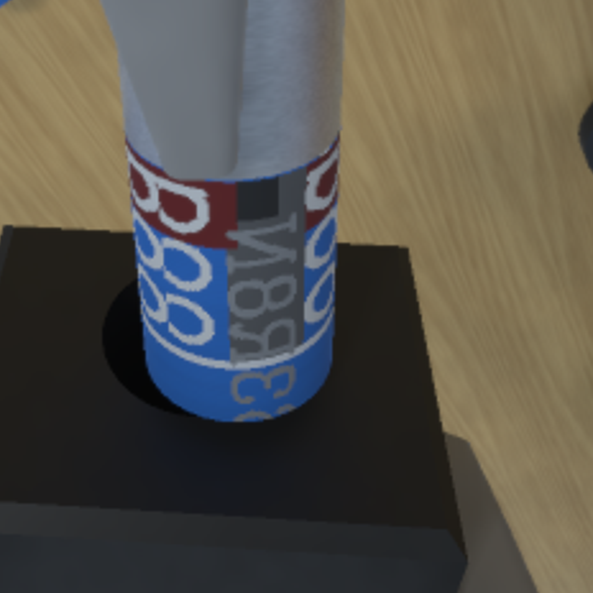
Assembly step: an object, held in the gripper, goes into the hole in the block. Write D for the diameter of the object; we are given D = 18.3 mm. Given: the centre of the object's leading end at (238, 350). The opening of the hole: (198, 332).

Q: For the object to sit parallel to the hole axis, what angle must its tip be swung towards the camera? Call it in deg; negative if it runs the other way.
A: -6
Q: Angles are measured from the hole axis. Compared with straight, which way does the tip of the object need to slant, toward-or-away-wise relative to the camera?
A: Away from the camera
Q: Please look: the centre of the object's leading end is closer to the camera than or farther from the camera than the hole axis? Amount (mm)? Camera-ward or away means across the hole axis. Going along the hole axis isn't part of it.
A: 2.9 mm closer
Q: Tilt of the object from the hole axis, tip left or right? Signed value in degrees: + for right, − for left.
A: 5
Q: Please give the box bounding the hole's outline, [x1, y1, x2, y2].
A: [102, 261, 294, 416]
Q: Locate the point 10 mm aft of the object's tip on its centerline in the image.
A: (236, 272)
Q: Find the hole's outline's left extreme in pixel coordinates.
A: (103, 325)
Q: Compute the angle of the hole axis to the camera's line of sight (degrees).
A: 39
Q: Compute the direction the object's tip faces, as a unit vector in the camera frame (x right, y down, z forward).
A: [0.05, 0.87, 0.49]
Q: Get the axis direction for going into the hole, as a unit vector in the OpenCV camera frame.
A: [-0.02, 0.81, 0.59]
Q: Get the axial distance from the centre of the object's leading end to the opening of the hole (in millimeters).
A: 1.3
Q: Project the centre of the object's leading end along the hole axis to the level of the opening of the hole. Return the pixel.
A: (237, 359)
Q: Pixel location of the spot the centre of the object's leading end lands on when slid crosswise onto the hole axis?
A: (198, 324)
